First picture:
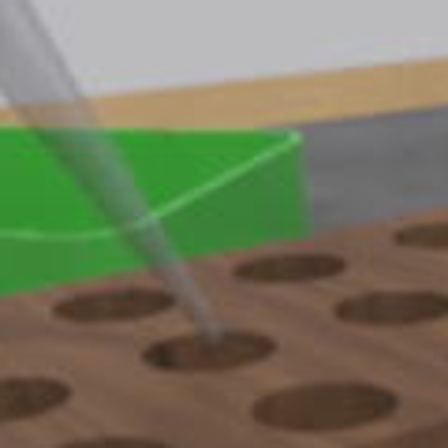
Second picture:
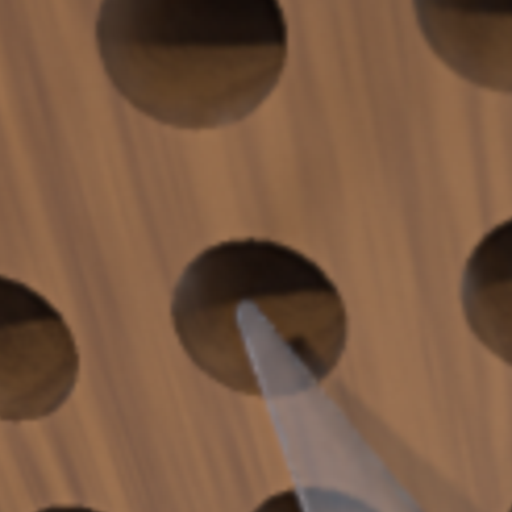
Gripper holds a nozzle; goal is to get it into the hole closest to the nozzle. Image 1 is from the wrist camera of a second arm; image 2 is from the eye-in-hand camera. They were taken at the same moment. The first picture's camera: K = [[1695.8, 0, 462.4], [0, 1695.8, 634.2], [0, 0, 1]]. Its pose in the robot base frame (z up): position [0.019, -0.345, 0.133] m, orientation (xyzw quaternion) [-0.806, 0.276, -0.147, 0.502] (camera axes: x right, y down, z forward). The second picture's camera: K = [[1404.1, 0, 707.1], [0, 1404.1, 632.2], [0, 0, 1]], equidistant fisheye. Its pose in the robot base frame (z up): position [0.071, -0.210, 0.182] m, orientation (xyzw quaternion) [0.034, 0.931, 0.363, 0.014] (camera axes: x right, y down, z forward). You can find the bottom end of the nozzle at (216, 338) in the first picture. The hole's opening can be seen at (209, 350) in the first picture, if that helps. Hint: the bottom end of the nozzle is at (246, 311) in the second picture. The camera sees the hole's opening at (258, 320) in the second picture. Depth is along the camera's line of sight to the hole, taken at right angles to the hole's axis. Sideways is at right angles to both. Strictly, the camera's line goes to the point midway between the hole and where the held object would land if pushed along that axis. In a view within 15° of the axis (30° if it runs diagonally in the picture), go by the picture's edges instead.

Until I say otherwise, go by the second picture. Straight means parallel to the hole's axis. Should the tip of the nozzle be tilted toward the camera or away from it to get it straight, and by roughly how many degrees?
Toward the camera, 18°
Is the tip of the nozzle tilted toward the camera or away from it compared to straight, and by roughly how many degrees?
Away from the camera, 18°
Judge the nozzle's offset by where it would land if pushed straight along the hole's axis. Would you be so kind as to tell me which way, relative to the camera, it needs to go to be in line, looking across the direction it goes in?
Away from the camera
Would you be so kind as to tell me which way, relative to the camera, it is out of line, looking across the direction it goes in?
Toward the camera
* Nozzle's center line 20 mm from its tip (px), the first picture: (130, 216)
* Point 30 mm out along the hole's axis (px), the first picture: (183, 119)
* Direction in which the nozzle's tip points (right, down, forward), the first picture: [0.44, 0.64, 0.63]
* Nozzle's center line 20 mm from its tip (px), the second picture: (299, 407)
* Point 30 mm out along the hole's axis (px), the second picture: (166, 507)
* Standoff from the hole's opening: 2.2 mm
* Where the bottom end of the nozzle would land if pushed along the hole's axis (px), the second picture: (252, 300)
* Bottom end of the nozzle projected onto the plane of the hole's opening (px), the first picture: (217, 354)
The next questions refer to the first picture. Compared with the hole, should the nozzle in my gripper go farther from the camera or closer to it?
It should go farther from the camera.
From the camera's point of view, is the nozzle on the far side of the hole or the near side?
The near side
